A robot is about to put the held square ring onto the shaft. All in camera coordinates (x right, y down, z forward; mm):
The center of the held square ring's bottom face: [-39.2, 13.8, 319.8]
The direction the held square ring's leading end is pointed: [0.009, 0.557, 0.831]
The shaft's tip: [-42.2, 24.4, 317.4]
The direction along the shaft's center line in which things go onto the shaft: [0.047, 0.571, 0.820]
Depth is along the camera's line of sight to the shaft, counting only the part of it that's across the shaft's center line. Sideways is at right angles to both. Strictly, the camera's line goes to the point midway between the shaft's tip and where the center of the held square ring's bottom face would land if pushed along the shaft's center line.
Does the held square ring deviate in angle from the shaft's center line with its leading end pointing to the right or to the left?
left
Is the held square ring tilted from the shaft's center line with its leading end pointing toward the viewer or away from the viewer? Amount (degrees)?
1.7° away
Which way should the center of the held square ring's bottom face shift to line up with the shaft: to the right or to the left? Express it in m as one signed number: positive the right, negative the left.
-0.006
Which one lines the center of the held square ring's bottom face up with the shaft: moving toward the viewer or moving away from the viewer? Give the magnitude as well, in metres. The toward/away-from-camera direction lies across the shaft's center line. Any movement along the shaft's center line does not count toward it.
0.009 m toward
